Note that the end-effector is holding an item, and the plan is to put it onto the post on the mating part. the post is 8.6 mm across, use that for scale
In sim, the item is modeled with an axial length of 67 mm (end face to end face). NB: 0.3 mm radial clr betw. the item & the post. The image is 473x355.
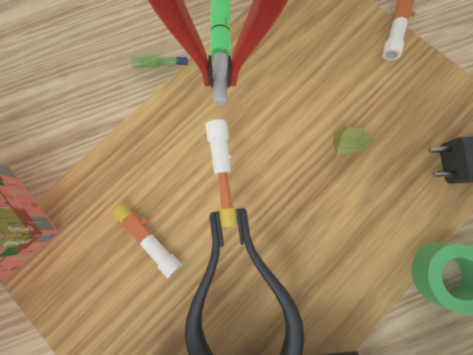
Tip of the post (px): [220, 102]
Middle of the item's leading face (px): [216, 122]
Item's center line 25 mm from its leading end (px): [221, 160]
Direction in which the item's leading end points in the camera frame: [-0.14, -0.99, 0.09]
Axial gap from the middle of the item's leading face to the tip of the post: 9 mm
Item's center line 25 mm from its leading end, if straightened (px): [215, 160]
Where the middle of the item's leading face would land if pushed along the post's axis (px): [216, 109]

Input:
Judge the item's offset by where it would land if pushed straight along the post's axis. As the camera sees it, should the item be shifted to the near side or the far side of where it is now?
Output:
the near side

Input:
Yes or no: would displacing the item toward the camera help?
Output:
Yes

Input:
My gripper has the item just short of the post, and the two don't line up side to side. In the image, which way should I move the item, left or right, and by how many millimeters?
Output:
Right, 2 mm

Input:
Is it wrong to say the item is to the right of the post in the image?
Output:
Yes

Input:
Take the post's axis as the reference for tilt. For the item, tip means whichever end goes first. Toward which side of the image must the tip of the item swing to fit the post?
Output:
Right

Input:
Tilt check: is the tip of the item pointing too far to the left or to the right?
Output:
left
